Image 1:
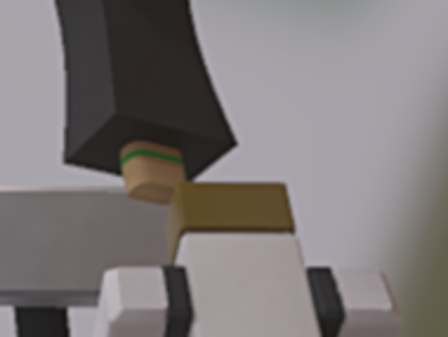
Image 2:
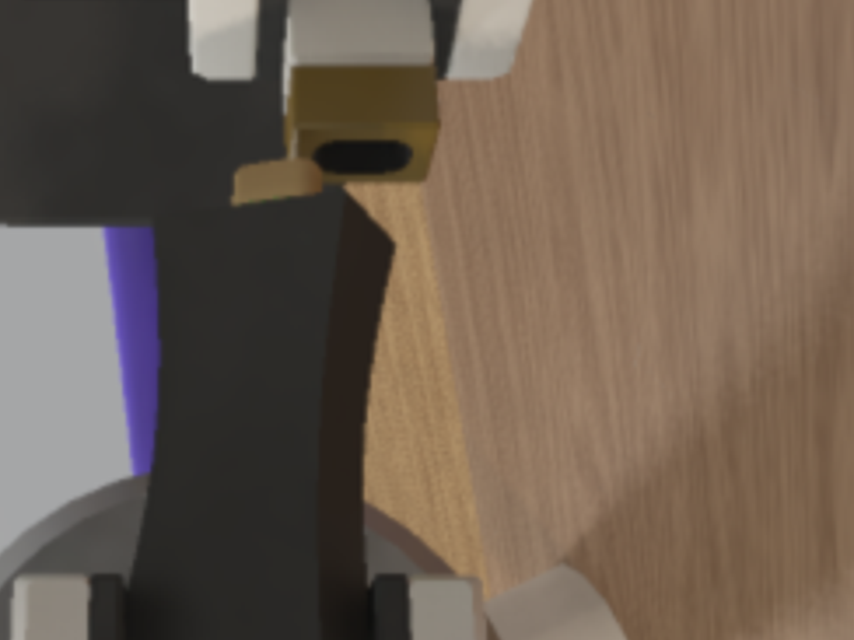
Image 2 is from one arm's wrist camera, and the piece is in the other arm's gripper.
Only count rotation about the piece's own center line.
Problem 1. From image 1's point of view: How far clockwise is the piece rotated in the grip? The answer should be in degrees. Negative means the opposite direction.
28

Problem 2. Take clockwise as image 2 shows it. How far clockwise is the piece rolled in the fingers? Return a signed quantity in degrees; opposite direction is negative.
-28
